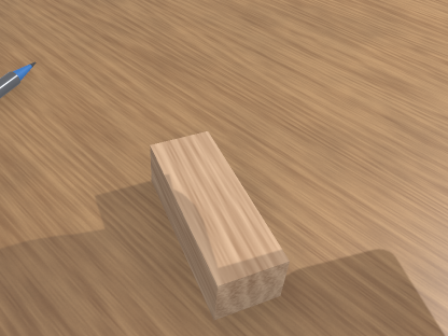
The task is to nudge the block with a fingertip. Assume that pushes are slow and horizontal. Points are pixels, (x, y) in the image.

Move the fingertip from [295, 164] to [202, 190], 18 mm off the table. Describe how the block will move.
It slides, and turns counterclockwise by about 20° (seen from above).
